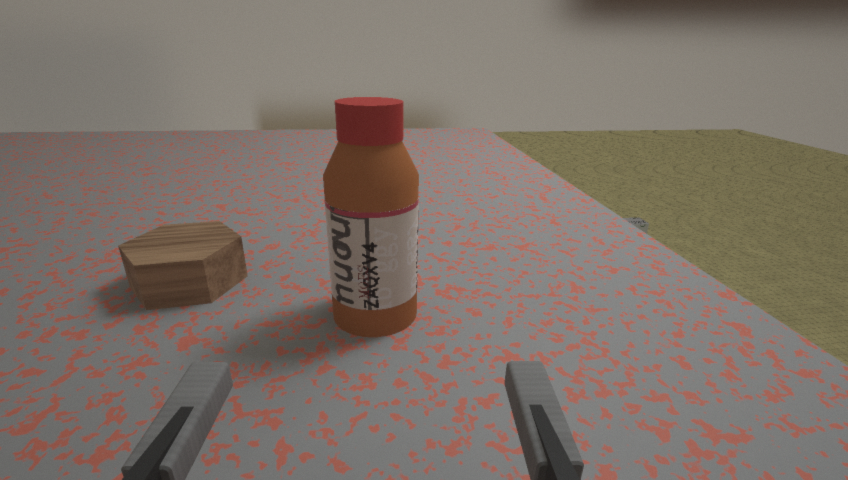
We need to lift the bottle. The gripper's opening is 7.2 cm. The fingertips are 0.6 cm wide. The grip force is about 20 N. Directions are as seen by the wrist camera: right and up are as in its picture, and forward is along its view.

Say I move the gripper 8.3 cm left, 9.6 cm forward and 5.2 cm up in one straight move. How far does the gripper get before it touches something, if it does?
About 9.7 cm

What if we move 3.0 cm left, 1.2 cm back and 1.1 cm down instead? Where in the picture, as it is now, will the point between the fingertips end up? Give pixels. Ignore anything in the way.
(235, 433)

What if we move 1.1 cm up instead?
(369, 331)
